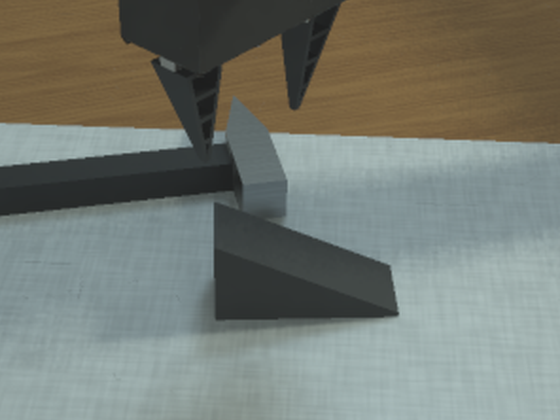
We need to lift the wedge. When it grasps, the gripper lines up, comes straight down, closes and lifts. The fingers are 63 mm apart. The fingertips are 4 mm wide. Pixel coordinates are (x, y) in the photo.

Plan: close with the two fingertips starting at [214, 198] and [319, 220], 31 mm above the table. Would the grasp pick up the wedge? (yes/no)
no
